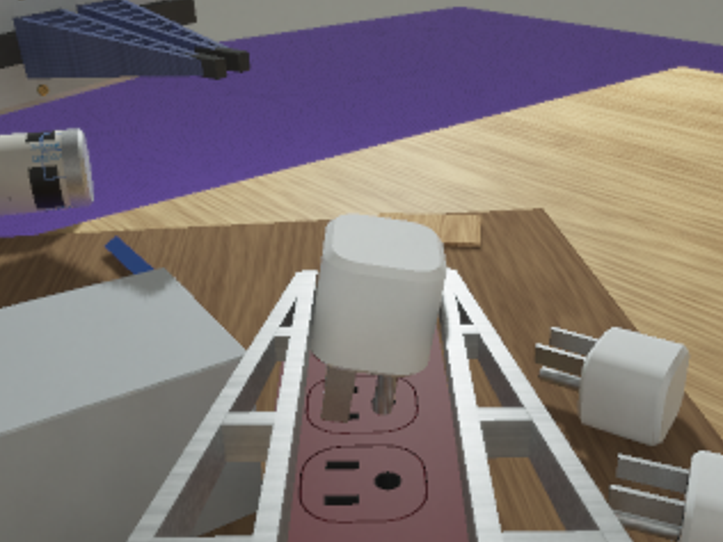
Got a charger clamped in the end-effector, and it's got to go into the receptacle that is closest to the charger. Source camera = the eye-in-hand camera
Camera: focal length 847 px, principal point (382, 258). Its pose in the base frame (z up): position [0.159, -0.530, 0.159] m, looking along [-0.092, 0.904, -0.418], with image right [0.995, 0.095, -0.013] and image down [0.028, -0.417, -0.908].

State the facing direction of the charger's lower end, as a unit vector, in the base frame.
[-0.17, -0.03, -0.99]
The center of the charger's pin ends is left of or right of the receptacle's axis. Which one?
left
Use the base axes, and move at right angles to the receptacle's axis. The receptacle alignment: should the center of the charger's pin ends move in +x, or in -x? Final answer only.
+x
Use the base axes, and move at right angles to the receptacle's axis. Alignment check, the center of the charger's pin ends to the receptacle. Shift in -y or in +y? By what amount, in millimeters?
-y, 3.5 mm
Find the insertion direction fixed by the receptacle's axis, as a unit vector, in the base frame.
[0.00, 0.00, -1.00]
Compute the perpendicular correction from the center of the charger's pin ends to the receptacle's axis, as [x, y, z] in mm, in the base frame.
[1.5, -3.5, 0.0]
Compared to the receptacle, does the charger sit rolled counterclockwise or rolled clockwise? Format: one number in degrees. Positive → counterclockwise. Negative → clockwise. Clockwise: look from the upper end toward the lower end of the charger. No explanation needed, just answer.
-1
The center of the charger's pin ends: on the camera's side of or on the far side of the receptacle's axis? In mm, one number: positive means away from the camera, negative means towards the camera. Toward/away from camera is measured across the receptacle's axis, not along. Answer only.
3.6
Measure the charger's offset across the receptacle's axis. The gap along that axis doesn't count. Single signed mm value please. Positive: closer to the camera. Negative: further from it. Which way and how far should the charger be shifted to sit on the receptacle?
3.6
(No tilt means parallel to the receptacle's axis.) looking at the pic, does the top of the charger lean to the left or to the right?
right
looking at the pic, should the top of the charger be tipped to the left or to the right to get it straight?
left
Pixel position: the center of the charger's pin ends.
(356, 407)
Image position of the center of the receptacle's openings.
(363, 481)
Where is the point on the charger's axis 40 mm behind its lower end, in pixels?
(384, 253)
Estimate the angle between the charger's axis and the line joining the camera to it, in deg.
56°
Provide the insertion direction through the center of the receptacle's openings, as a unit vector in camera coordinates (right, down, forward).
[0.01, 0.91, 0.42]
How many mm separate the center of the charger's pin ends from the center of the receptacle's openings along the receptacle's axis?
18.8 mm
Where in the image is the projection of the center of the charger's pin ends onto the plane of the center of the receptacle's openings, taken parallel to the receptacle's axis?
(358, 471)
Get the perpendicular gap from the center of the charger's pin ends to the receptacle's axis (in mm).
3.8 mm
